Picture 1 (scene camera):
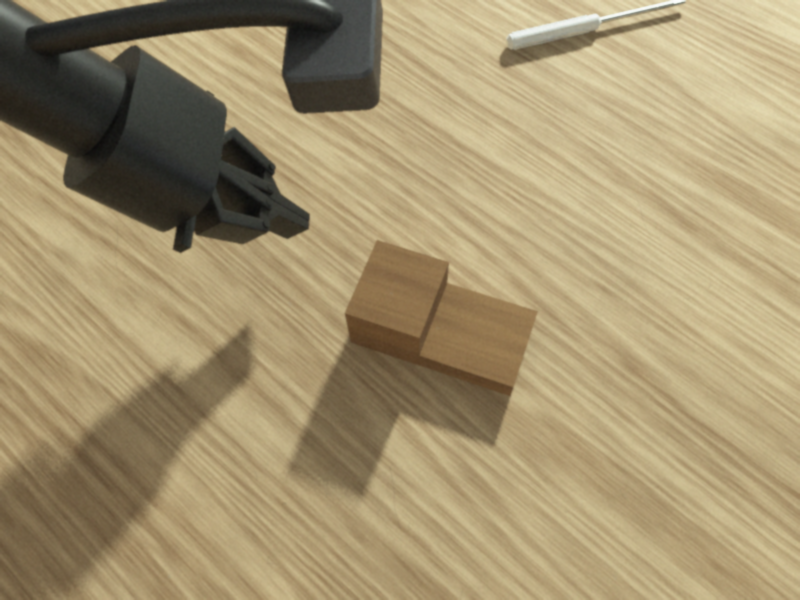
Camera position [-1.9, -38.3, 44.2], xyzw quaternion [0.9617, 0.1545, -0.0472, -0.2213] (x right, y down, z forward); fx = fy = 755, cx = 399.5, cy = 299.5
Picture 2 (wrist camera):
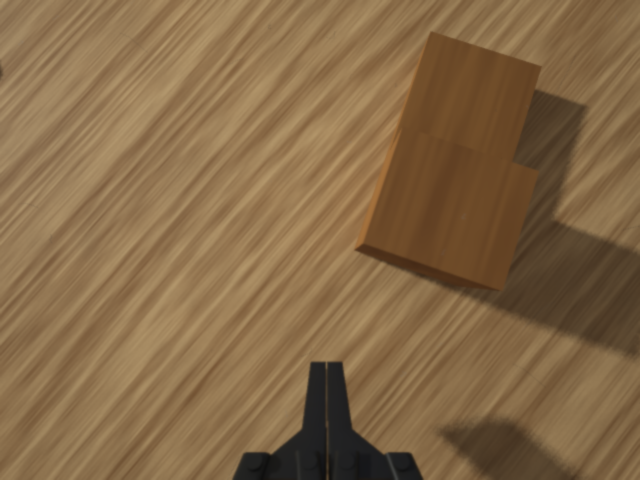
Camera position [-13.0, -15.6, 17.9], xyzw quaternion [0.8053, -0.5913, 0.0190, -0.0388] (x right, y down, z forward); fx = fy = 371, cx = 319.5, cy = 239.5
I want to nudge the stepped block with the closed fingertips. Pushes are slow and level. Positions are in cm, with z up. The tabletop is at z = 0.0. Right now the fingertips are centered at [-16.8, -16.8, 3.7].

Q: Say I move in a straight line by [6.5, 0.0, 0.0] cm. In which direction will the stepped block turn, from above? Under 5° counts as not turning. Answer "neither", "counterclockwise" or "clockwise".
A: clockwise

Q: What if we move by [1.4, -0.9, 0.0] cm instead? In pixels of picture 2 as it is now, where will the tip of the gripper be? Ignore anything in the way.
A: [361, 349]

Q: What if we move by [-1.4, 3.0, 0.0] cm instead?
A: [237, 391]
